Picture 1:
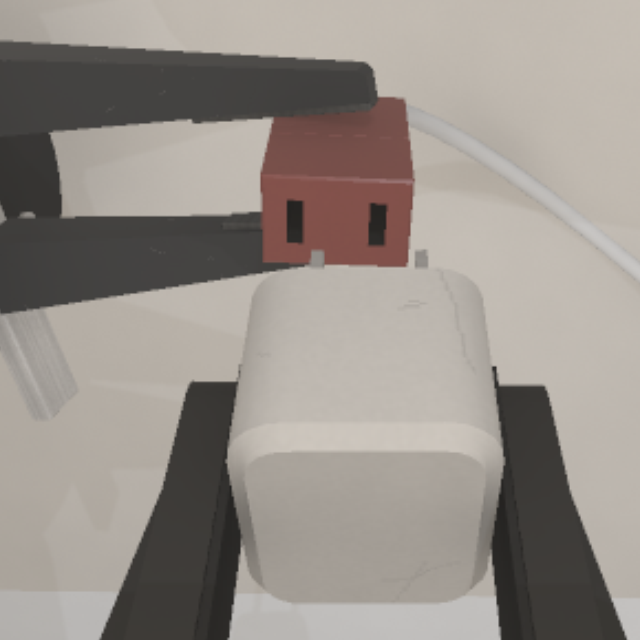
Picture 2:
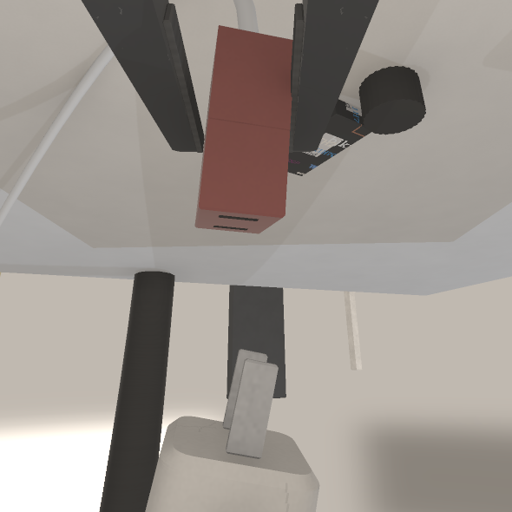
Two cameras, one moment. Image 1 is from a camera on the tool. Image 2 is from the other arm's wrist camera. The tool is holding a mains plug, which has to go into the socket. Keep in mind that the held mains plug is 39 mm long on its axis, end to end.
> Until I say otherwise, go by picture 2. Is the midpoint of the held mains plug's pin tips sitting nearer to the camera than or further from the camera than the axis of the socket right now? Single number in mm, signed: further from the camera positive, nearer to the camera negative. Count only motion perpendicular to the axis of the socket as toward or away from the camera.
5.7
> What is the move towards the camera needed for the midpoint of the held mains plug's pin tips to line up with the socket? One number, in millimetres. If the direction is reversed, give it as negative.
5.7
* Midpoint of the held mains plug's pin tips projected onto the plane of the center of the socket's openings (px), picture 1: (368, 180)
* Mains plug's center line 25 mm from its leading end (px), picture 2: (228, 498)
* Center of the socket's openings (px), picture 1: (336, 223)
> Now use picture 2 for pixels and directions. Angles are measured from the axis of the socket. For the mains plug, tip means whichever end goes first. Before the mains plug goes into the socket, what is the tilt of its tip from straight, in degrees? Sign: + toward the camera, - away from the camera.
-2°
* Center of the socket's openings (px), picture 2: (234, 223)
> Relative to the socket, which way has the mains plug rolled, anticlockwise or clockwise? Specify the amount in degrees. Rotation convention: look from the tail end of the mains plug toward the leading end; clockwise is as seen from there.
Anticlockwise, 3 degrees
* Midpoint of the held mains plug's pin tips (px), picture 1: (369, 268)
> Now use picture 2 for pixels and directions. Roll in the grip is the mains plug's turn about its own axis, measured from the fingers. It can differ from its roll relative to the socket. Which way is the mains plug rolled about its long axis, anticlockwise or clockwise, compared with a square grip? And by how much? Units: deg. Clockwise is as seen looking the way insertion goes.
Anticlockwise, 1 degree
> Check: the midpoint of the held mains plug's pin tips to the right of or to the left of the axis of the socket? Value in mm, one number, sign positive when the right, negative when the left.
6.7
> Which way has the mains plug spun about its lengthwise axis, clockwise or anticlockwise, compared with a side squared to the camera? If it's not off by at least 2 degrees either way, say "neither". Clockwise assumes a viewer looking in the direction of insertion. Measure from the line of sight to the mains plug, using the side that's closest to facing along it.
Clockwise
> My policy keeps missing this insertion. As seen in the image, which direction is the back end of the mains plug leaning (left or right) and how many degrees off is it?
Left, 8 degrees
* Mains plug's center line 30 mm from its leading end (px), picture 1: (367, 457)
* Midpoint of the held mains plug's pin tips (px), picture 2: (257, 356)
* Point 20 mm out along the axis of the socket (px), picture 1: (332, 292)
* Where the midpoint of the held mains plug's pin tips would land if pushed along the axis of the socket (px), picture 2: (265, 230)
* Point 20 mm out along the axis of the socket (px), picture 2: (225, 327)
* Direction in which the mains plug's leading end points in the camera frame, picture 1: [0.00, -0.69, 0.72]
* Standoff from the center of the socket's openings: 25.7 mm
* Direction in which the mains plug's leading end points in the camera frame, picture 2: [0.21, -0.94, 0.26]
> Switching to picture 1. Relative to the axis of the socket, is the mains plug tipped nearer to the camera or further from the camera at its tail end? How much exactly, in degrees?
Further, 8 degrees
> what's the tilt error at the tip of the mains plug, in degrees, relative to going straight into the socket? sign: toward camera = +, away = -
+8°
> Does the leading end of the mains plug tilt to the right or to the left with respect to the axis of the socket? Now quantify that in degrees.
Right, 1 degree
